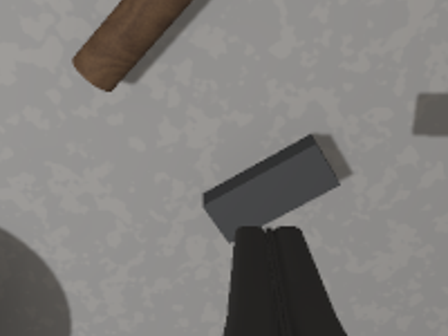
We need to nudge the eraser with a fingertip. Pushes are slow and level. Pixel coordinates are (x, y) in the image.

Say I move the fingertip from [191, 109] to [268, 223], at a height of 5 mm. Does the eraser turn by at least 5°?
Yes
